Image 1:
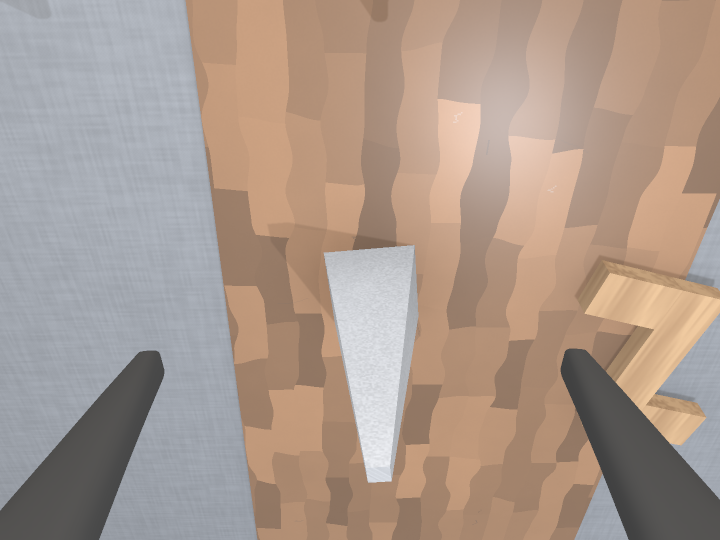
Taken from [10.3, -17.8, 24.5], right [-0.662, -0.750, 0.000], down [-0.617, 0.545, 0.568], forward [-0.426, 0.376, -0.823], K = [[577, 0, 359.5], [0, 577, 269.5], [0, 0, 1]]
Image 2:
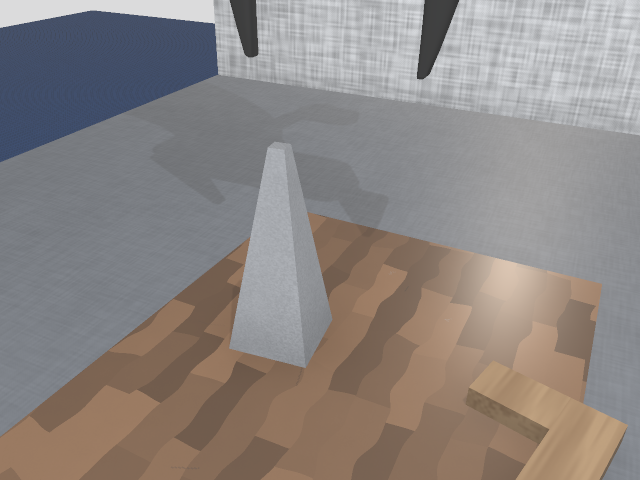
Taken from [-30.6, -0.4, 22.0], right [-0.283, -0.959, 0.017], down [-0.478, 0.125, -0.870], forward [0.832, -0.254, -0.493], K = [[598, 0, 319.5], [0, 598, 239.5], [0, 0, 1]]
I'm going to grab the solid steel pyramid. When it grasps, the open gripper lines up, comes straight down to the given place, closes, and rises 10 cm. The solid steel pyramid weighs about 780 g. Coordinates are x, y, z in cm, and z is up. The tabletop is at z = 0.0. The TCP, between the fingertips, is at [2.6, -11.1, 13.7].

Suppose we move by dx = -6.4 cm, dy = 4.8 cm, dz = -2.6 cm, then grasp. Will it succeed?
Yes.

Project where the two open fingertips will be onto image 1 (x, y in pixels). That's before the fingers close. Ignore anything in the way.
[241, 469] and [516, 468]

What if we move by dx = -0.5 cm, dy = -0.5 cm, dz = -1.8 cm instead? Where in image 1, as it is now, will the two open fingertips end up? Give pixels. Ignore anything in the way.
[207, 317] and [569, 315]

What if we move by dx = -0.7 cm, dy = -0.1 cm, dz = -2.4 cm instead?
[207, 318] and [554, 316]
